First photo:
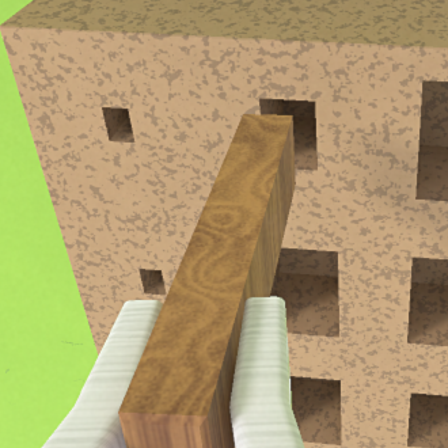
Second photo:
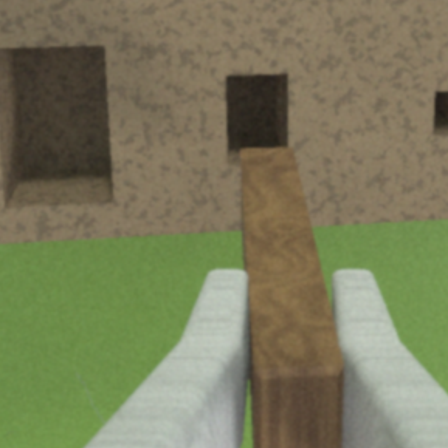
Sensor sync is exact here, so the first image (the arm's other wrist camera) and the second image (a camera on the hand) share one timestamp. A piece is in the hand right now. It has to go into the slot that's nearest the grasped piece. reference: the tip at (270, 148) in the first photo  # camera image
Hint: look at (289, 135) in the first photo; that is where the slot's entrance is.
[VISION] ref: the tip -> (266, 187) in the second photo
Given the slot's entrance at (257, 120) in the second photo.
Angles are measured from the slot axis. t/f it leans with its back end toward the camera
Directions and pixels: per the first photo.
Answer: true
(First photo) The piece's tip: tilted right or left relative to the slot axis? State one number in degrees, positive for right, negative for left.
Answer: -2
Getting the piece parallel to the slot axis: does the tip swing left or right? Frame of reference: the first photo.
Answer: right
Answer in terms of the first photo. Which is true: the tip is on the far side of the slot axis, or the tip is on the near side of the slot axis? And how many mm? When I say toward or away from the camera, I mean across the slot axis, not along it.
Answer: near side, 9.9 mm
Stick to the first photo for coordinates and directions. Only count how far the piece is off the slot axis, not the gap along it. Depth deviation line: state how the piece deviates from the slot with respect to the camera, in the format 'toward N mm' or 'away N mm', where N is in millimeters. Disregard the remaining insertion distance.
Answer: toward 9.9 mm
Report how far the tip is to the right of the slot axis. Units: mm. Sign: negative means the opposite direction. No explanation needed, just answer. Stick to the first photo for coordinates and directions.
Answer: -3.5
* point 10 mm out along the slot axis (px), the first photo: (282, 156)
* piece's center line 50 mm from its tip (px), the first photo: (223, 296)
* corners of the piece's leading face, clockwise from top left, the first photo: (247, 115), (289, 116), (292, 179), (252, 177)
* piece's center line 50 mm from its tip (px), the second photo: (282, 304)
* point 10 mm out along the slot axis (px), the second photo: (261, 131)
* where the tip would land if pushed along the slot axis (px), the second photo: (258, 159)
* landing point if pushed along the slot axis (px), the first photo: (286, 104)
